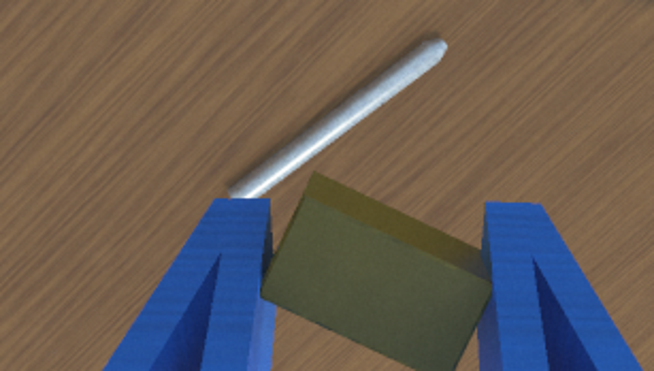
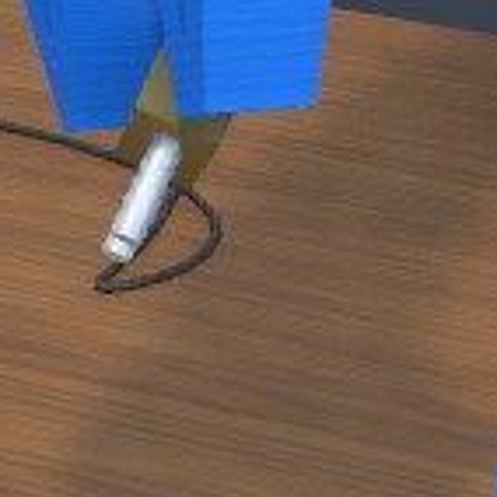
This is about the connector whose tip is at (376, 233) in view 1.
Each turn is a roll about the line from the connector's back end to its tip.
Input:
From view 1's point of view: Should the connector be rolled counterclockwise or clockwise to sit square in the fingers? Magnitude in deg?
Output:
Counterclockwise, 25°
